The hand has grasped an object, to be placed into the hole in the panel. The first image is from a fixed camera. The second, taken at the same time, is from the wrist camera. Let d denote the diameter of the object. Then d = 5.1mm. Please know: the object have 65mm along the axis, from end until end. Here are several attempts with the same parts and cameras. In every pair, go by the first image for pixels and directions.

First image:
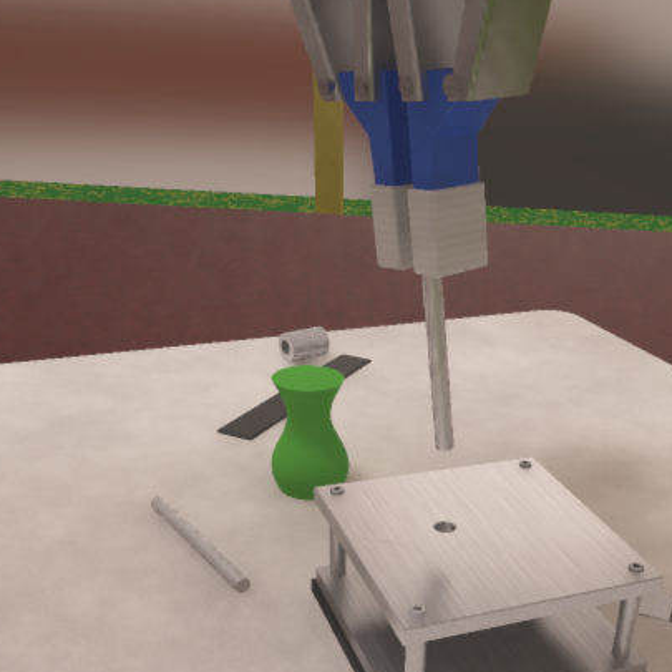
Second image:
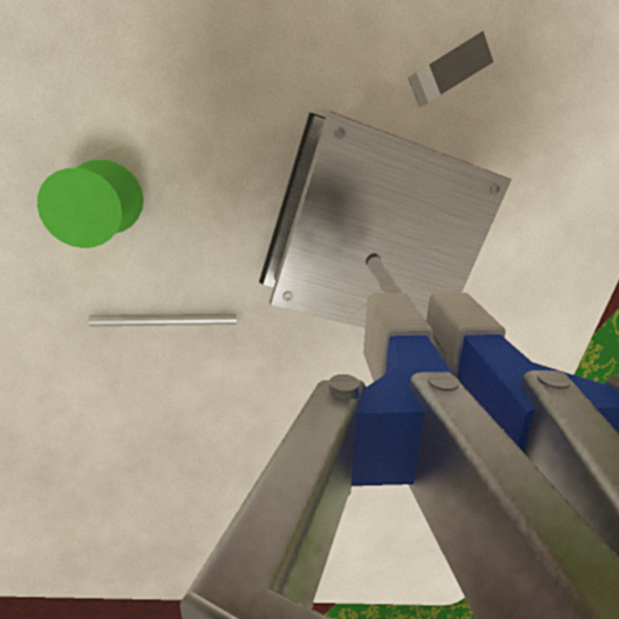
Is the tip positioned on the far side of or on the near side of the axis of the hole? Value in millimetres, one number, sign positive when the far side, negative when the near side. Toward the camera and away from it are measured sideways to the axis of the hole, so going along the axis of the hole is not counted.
7.7
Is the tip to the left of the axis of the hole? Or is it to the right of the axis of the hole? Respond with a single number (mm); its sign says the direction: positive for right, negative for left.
-1.3
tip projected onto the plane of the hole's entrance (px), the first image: (441, 513)
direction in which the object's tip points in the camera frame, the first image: [0.06, 0.88, 0.47]

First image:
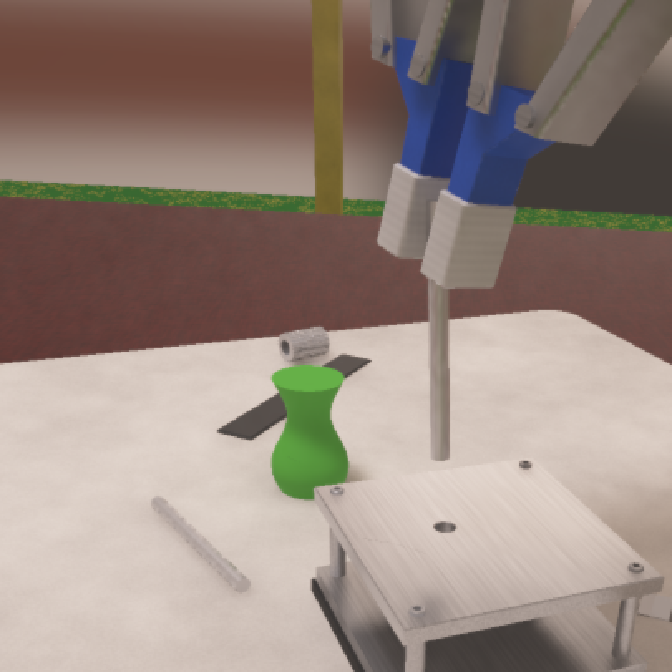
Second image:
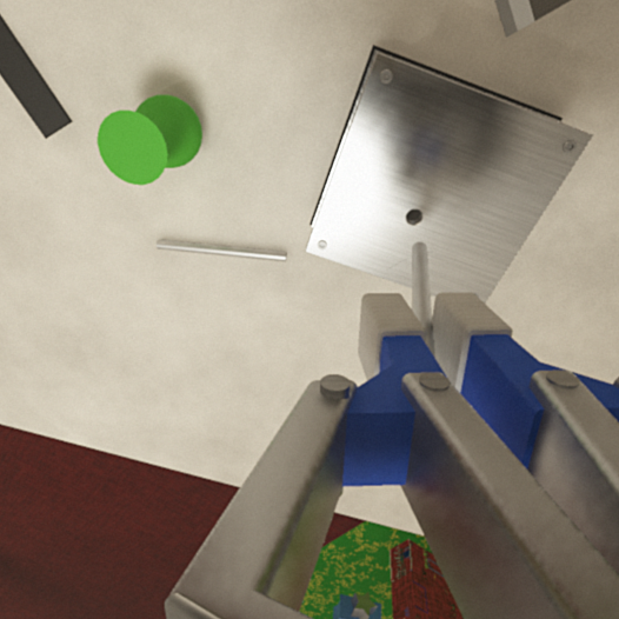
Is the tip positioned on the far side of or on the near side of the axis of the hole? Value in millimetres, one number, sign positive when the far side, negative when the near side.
-2.2
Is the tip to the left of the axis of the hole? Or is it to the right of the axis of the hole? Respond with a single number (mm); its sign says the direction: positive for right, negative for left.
-2.3
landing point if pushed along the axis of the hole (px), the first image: (436, 530)
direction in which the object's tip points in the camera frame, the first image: [-0.01, 0.89, 0.45]

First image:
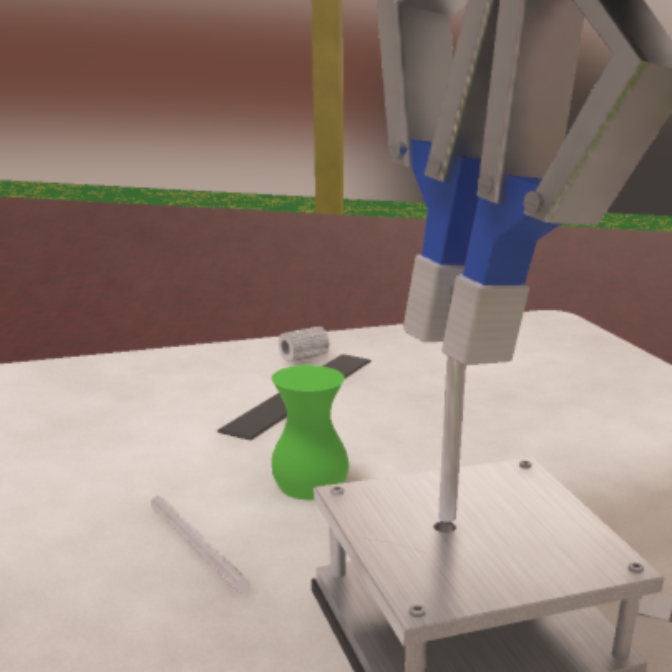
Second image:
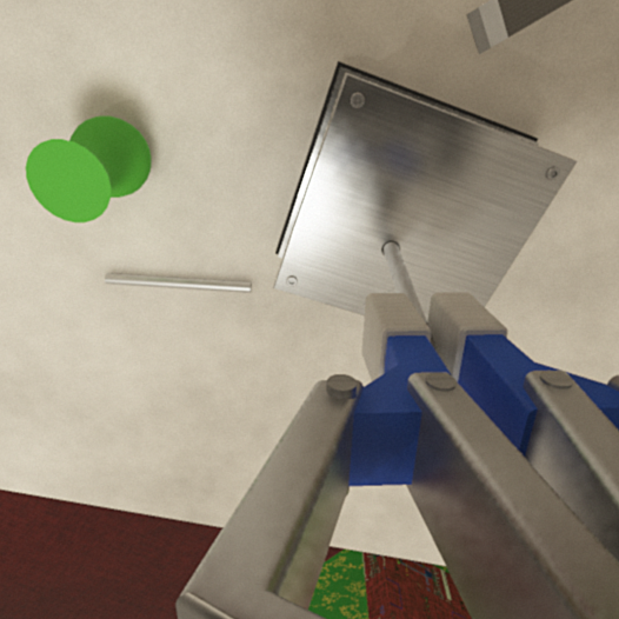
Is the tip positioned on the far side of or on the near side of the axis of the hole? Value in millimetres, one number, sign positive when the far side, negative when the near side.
1.1
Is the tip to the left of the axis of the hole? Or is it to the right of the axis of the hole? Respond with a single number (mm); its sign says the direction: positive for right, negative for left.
0.5
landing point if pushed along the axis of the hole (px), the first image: (446, 525)
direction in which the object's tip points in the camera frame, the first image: [-0.07, 0.87, 0.49]
